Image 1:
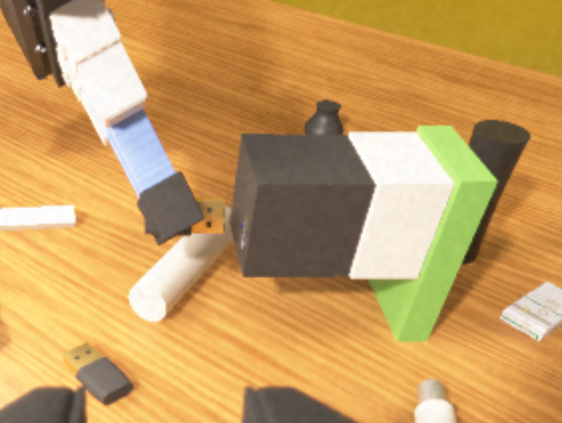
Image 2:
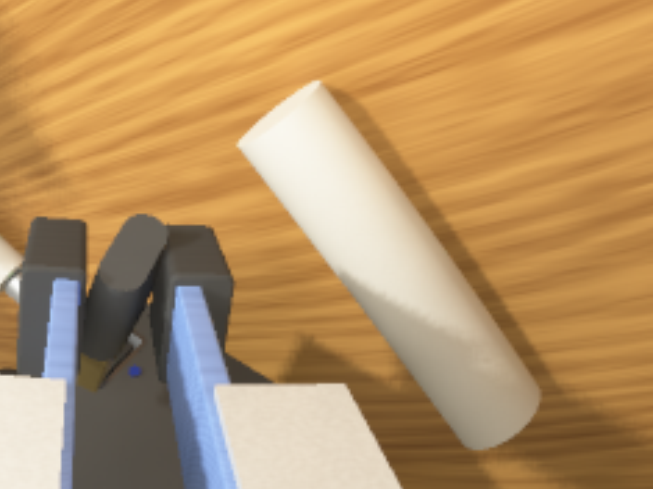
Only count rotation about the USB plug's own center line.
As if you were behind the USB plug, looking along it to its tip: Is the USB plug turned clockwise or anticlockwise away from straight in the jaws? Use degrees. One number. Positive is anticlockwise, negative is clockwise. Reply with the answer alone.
-23
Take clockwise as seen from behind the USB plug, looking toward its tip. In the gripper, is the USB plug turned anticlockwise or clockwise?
clockwise
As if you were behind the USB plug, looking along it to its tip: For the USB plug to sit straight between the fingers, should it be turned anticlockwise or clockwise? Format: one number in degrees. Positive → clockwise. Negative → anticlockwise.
-23
